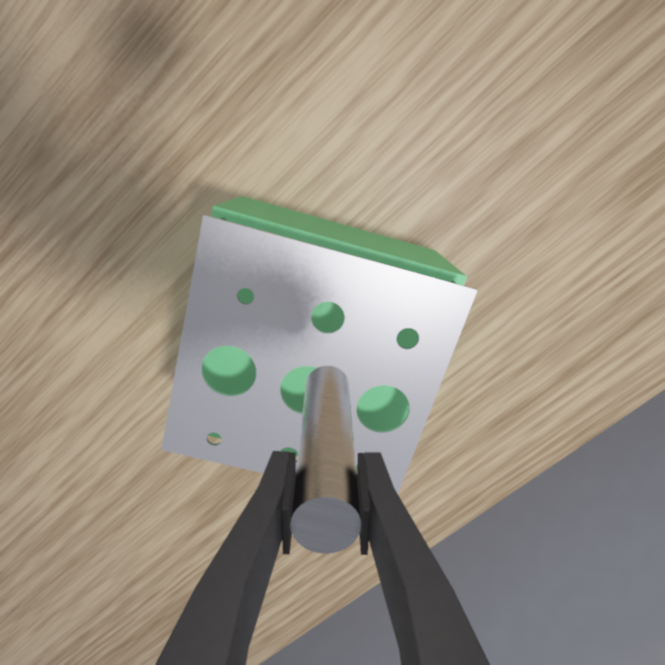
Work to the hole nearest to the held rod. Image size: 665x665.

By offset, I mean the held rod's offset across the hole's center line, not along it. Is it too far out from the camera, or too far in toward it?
Too far out from the camera, 6.1 mm.

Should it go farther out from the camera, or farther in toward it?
Farther in toward the camera, 6.1 mm.

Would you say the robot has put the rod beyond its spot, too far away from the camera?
Yes
